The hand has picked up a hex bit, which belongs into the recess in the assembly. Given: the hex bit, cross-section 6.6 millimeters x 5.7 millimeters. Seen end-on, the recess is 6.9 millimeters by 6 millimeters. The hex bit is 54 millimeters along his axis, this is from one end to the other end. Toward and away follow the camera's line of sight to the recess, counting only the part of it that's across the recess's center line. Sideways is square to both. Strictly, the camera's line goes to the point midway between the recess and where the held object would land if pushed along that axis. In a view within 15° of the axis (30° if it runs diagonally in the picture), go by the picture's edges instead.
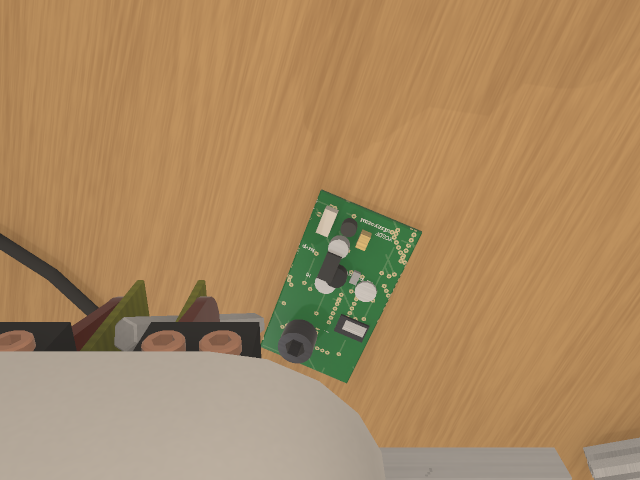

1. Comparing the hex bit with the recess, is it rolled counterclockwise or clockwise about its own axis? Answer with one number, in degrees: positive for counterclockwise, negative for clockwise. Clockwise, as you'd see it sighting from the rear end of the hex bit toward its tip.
4
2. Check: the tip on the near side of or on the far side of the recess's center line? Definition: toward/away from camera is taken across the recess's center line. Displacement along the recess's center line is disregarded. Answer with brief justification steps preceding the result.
Tip at (255, 324), recess at (295, 348)
Gap along the axis ≈ 15.8 mm
Pushed straight in, it lands at (270, 299)
Its miss has a component of 33.3 px to the near side
Scale that way ≈ 2.63 px/mm
Offset = 33.3 / 2.63 = 12.7 mm
=> Near side
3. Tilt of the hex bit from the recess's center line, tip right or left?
Right
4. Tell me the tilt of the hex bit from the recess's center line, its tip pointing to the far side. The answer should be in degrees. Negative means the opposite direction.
20
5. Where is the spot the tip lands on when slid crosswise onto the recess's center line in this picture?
(283, 377)
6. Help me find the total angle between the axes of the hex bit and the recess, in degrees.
29°
